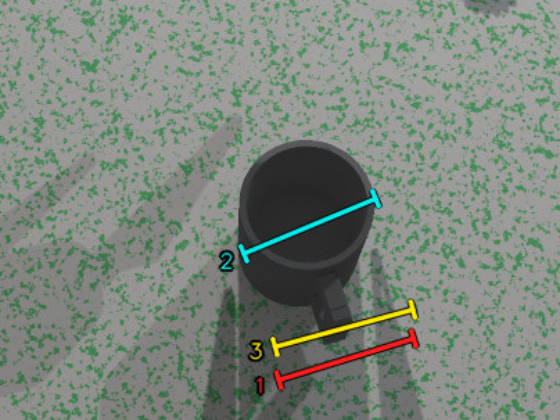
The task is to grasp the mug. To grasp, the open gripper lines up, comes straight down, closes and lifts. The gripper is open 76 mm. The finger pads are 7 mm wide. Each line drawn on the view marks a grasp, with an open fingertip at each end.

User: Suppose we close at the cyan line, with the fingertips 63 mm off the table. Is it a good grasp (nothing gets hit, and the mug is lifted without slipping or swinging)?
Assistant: Yes.
